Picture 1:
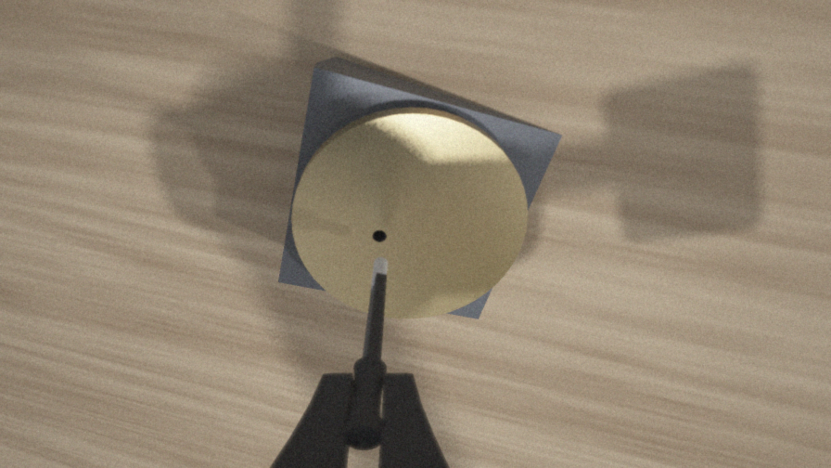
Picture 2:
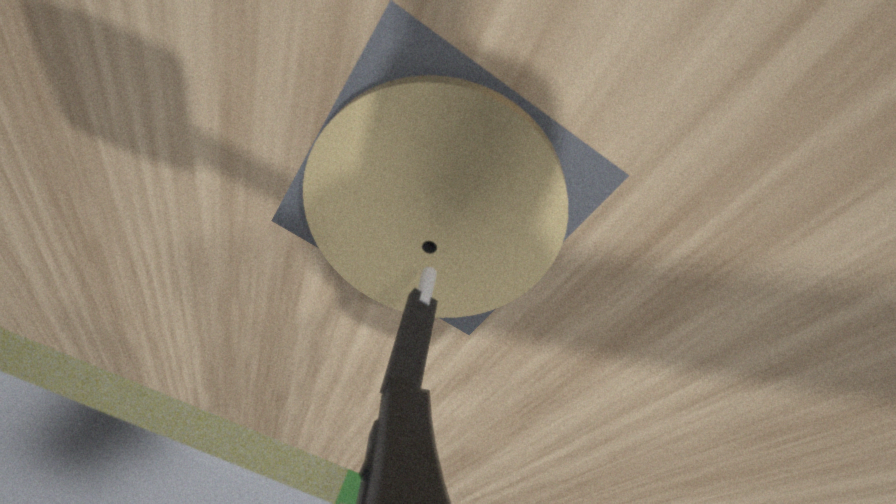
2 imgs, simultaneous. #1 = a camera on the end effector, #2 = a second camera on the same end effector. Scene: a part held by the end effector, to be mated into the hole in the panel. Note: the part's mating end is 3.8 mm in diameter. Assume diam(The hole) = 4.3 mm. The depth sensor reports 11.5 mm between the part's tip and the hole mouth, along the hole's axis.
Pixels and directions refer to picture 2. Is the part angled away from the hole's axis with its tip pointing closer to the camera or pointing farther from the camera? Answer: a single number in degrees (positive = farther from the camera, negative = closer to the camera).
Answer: -3
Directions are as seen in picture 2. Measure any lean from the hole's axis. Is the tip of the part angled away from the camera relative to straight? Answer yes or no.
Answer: no
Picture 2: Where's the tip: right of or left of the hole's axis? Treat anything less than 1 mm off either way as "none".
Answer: Right
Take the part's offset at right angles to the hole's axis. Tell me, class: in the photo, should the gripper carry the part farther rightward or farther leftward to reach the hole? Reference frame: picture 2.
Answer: It should carry it farther leftward.
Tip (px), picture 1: [380, 262]
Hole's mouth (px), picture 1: [379, 236]
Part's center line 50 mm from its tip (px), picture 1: [365, 413]
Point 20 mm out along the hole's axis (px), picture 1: [378, 276]
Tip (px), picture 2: [429, 272]
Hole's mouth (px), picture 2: [429, 247]
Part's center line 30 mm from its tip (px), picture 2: [407, 362]
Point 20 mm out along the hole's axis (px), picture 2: [417, 292]
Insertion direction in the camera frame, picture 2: [0.11, -0.56, 0.82]
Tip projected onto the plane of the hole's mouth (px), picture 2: [435, 247]
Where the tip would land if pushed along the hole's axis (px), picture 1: [381, 240]
